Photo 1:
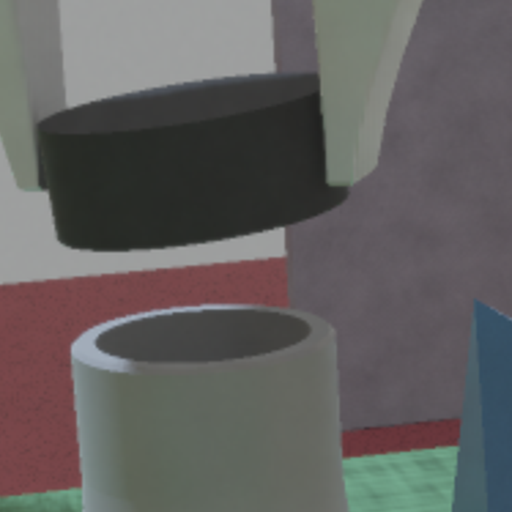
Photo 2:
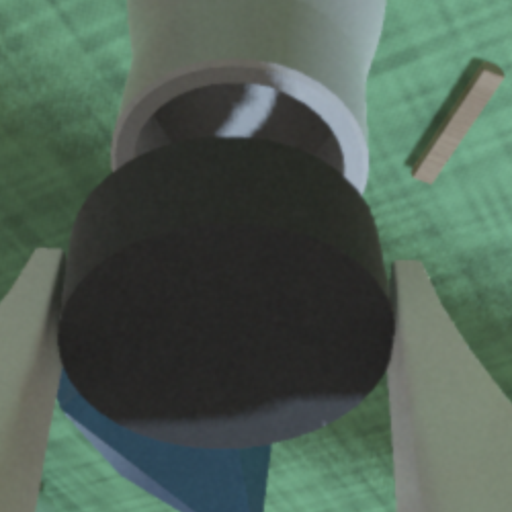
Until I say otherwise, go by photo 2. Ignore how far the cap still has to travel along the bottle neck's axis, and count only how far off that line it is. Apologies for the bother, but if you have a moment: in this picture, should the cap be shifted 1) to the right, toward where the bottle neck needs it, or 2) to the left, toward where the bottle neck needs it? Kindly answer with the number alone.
1
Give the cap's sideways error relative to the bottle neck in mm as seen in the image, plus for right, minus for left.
-1 mm
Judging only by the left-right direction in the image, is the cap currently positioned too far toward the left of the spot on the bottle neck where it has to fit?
Yes
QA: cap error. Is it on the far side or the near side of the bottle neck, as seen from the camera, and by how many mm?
Far side, 2 mm
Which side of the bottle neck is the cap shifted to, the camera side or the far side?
The far side, 2 mm.
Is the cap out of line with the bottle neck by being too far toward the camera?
No
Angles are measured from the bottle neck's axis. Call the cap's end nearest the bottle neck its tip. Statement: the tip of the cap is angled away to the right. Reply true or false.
false
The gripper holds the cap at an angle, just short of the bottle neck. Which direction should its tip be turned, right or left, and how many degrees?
Right, 5 degrees
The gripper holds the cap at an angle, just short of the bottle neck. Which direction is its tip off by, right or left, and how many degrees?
Left, 5 degrees
